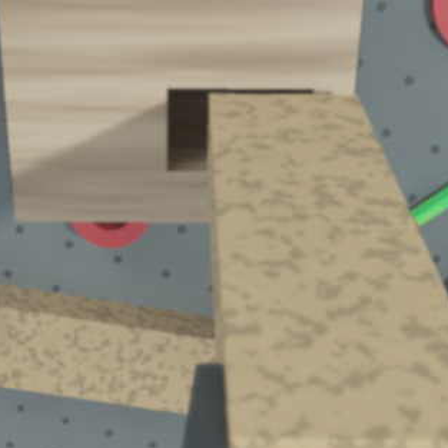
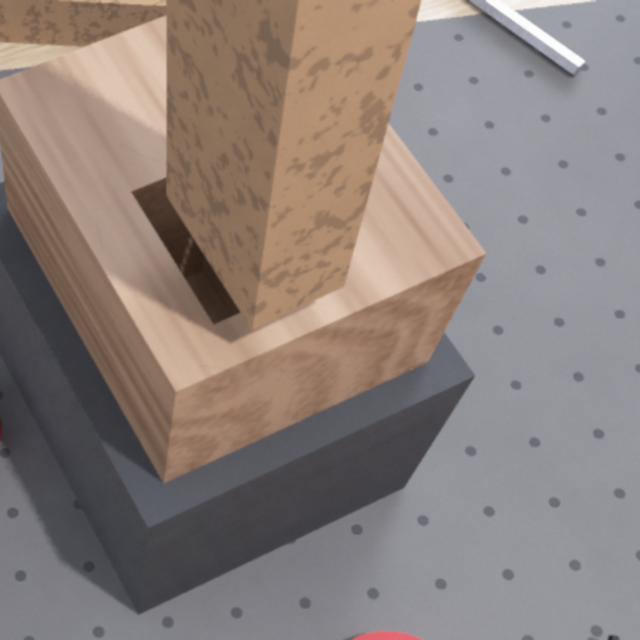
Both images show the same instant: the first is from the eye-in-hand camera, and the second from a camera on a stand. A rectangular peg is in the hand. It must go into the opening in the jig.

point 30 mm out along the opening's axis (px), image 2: [232, 138]
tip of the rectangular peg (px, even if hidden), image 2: [252, 243]
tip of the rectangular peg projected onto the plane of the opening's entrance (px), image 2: [247, 268]
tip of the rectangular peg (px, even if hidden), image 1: [280, 133]
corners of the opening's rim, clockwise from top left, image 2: [130, 191], [219, 155], [305, 284], [213, 324]
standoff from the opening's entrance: 9 mm
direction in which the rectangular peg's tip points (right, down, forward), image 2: [0.07, 0.36, 0.93]
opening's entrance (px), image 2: [216, 237]
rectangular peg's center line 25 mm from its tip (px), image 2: [262, 162]
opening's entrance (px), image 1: [238, 131]
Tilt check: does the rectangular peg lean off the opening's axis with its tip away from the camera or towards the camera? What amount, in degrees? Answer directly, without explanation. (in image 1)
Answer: towards, 3°
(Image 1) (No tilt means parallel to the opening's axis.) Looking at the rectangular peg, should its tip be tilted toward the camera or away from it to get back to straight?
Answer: away
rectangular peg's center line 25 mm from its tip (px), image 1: [288, 172]
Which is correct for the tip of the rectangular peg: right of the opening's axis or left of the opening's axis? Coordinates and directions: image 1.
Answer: right
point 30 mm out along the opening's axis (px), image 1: [245, 168]
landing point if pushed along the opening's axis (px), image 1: [277, 123]
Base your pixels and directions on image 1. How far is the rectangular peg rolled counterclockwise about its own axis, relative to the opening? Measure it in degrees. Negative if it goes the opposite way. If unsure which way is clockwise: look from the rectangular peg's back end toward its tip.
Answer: 0
